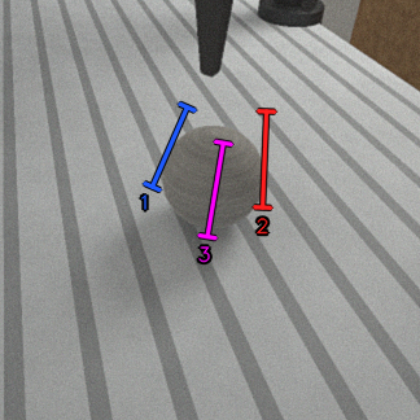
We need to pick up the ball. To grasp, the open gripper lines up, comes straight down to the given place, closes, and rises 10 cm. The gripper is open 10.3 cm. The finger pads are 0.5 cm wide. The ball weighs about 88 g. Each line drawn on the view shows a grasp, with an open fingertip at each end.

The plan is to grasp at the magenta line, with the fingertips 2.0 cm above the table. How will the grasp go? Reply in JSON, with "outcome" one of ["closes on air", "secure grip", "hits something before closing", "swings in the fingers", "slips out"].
{"outcome": "secure grip"}
